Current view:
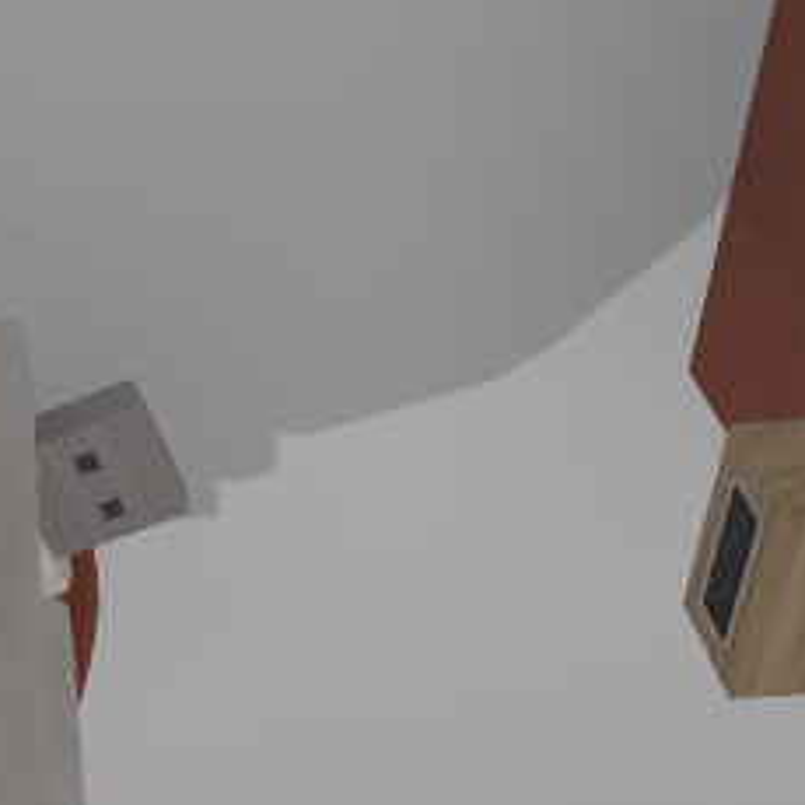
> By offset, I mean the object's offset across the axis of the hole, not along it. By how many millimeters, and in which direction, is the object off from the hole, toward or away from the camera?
5.3 mm away from the camera
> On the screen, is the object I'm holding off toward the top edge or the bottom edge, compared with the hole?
top
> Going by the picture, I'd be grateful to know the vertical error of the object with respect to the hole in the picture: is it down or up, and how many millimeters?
Up, 12.5 mm
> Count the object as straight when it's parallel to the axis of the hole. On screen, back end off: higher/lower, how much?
Lower, 16°
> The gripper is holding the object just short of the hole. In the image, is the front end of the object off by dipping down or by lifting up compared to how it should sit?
up
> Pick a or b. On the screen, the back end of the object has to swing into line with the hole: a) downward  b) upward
b
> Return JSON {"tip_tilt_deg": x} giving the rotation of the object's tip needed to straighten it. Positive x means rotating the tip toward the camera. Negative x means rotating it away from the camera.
{"tip_tilt_deg": -13}
